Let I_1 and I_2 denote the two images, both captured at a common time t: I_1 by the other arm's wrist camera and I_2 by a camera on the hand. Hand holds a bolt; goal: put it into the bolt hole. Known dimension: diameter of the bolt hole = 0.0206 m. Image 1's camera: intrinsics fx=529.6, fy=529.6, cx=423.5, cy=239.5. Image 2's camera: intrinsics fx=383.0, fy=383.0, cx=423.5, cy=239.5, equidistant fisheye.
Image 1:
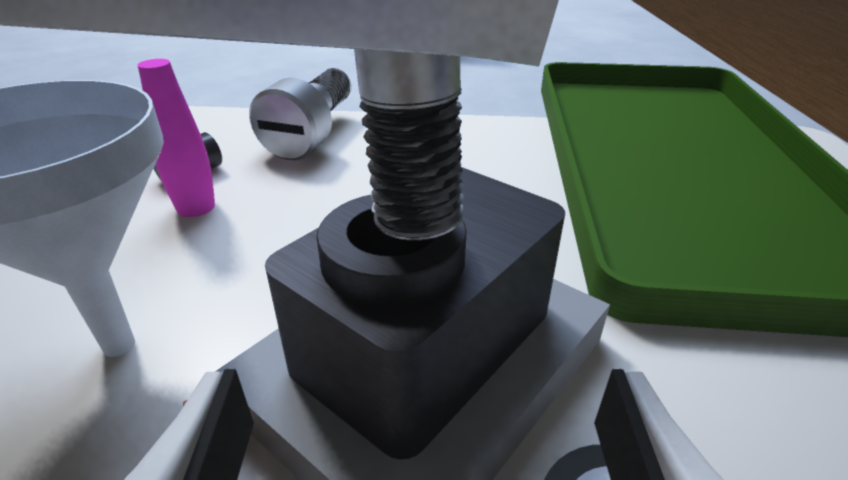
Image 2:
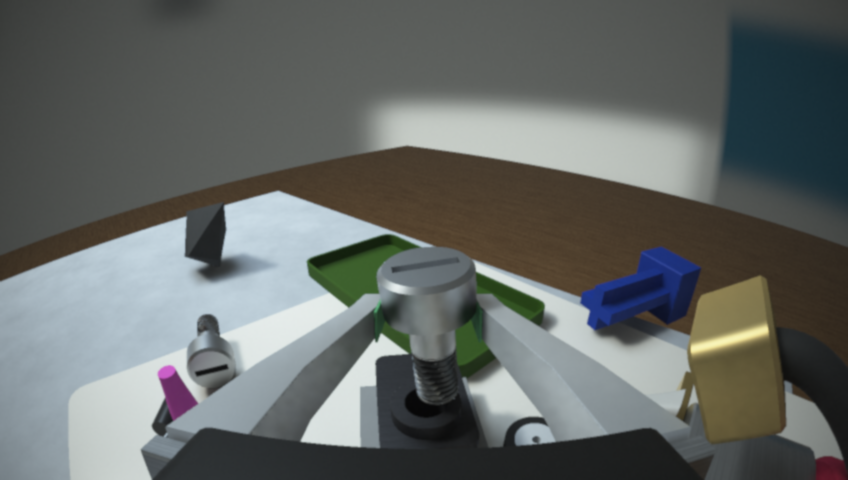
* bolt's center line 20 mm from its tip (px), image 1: (412, 130)
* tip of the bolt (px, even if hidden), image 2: (437, 391)
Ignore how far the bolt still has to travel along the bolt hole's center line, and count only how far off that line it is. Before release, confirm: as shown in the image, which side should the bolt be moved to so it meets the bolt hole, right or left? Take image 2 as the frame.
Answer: Left
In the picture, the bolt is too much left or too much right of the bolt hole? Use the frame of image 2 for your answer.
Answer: Too much right
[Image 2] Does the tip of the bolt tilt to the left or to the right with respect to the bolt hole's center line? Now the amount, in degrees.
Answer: 5 degrees right
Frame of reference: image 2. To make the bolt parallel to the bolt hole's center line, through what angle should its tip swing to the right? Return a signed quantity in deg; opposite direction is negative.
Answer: -5
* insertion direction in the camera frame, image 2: [0.01, 0.92, 0.39]
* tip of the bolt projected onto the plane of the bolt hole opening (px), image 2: (437, 397)
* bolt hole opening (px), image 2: (426, 401)
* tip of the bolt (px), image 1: (418, 218)
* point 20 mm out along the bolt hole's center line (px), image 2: (425, 371)
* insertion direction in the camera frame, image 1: [0.00, 0.81, 0.58]
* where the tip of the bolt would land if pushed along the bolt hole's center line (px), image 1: (418, 233)
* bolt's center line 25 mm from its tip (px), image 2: (433, 351)
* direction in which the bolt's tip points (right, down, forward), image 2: [0.09, 0.92, 0.38]
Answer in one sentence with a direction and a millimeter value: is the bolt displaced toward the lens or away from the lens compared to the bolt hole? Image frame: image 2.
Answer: It is displaced 3.3 mm away from the lens.
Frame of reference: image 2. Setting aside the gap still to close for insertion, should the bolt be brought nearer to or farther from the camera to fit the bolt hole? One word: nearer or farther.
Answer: nearer
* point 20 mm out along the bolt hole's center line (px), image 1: (388, 148)
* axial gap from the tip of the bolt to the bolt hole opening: 4.1 mm
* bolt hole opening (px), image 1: (391, 228)
